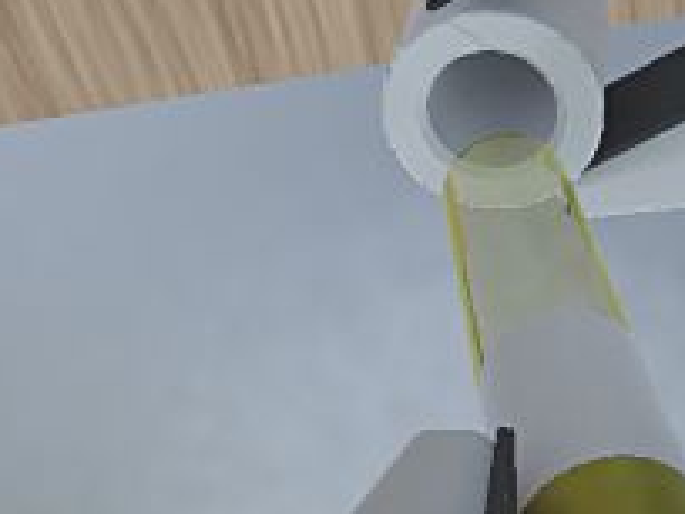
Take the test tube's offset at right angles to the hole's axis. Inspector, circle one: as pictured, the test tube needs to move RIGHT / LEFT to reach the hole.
Left
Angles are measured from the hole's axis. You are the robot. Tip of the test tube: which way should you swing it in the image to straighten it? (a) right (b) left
a
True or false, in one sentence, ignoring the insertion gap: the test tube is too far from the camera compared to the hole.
True, it is too far from the camera.
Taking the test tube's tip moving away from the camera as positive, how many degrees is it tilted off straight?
10°
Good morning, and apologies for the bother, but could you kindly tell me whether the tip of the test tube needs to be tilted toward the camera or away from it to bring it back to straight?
Toward
